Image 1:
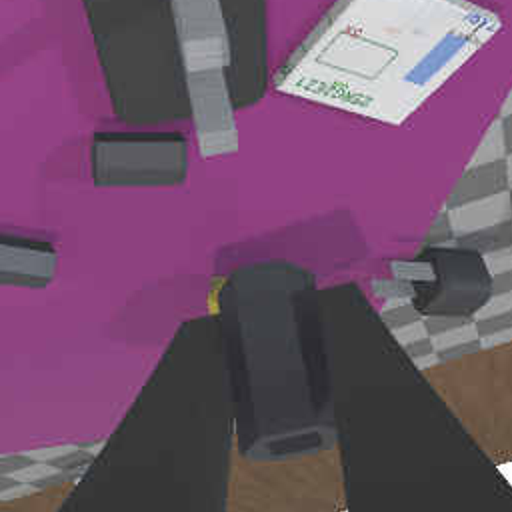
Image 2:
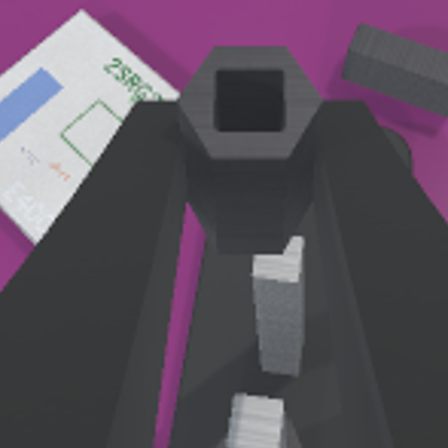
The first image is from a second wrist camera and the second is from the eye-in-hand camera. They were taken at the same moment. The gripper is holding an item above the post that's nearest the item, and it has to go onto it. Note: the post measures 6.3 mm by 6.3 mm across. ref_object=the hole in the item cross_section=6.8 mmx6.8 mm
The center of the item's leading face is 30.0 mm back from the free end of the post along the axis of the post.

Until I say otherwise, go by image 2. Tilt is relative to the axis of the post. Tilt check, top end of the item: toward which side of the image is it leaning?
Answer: Right

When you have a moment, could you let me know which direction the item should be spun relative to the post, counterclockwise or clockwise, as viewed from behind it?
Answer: Clockwise

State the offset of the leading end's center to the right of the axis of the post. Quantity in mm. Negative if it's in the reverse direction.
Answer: -3

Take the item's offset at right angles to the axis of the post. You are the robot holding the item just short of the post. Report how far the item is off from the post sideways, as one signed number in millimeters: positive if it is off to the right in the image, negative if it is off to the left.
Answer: -3 mm

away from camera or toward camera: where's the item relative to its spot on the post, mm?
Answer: toward camera, 5 mm

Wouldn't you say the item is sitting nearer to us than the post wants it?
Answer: Yes

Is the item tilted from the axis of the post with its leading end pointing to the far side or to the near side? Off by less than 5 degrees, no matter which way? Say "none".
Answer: none
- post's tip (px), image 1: [218, 142]
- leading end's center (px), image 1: [264, 282]
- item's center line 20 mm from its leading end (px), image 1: [290, 424]
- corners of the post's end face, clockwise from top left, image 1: [197, 134], [236, 127], [238, 150], [201, 157]
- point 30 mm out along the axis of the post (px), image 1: [253, 303]
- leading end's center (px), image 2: [249, 203]
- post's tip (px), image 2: [277, 256]
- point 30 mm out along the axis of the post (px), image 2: [273, 156]
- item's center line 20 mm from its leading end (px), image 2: [249, 112]
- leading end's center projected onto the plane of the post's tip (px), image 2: [258, 298]
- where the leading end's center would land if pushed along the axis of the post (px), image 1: [226, 118]

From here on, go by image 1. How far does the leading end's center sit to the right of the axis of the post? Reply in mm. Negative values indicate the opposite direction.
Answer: 2

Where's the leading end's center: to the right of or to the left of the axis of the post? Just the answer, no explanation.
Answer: right
